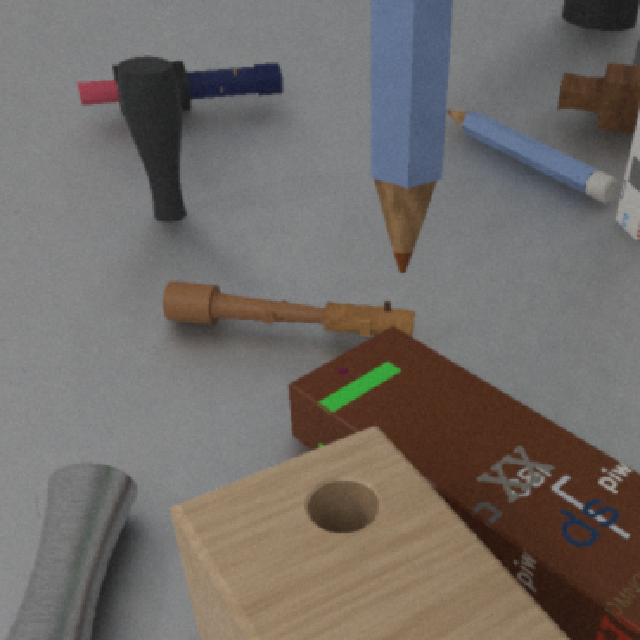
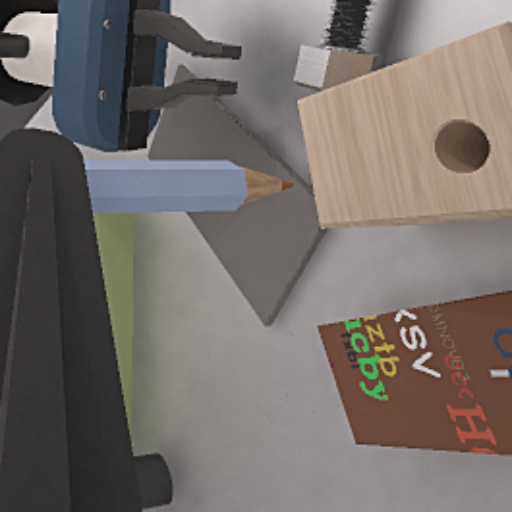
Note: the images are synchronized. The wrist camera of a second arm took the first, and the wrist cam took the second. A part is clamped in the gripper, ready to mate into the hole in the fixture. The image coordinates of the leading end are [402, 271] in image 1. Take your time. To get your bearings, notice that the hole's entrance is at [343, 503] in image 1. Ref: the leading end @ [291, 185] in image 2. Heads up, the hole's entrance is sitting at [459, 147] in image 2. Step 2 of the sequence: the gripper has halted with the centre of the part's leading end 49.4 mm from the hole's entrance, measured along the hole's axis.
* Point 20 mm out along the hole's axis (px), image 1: [341, 423]
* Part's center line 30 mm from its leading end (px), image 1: [409, 61]
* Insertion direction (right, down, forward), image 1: [-0.06, 0.75, 0.66]
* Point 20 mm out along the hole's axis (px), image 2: [398, 146]
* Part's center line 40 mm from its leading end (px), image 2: [131, 186]
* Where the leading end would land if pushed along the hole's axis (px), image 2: [451, 183]
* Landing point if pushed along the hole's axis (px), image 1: [394, 500]

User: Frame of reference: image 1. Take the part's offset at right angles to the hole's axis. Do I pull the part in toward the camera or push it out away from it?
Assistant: Pull it in toward the camera, 0.9 mm.

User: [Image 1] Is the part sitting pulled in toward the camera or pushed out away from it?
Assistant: Pushed out away from the camera, 0.9 mm.

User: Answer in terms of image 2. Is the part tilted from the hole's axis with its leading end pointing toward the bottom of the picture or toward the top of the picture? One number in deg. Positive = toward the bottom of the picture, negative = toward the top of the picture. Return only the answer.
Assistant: 0
